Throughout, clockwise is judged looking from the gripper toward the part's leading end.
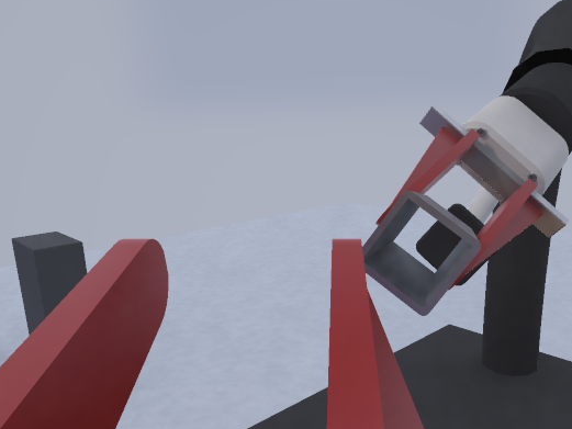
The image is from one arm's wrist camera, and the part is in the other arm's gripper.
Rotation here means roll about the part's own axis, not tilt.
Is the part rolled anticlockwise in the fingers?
no

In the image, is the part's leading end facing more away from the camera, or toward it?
toward

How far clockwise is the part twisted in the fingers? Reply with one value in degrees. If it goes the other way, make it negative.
+5
